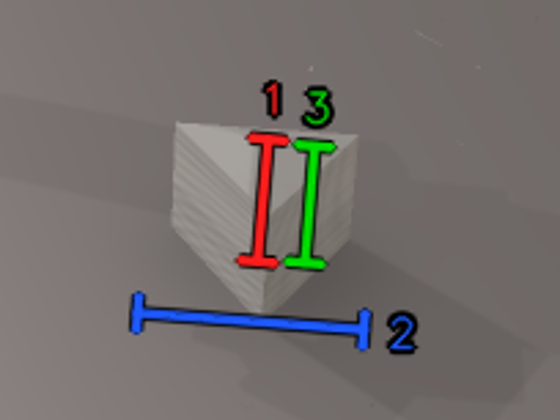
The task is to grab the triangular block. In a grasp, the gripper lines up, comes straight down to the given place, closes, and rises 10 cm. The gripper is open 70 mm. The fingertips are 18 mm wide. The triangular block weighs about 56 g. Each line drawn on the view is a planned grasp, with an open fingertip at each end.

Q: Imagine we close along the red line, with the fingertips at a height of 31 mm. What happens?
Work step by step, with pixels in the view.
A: Open fingertips: [257, 261] and [268, 139]
Way in: clear.
The fingers overlap it by 10 mm from their tips.
Width at the pads: 49 mm
Once gripped, the pads press on it head-on.
Weight: about 56 g
Center of mass: [263, 210], 8 mm horizontally from the middle of where it's gripped
The pads can hold that.
Answer: It's held firmly, and lifts cleanly.
